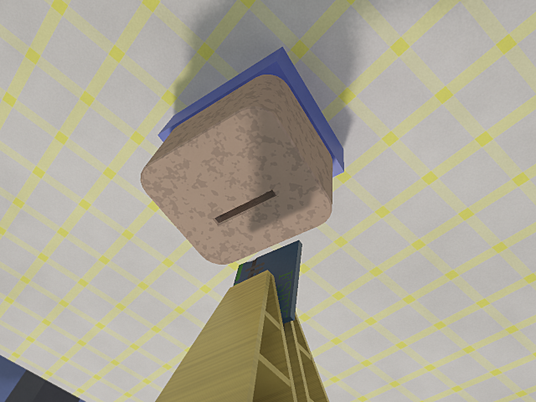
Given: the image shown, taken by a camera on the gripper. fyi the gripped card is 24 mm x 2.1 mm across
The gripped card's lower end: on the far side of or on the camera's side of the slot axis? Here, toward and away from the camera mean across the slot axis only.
far side
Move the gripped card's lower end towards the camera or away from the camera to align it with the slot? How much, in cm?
0.8 cm towards
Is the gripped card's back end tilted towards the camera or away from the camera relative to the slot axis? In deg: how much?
0°
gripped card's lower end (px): x=269, y=254
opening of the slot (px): x=244, y=208
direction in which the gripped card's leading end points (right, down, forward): [0.12, -0.55, 0.83]
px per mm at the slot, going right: 2.9
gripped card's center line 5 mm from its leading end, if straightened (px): x=267, y=264
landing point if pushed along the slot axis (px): x=273, y=235
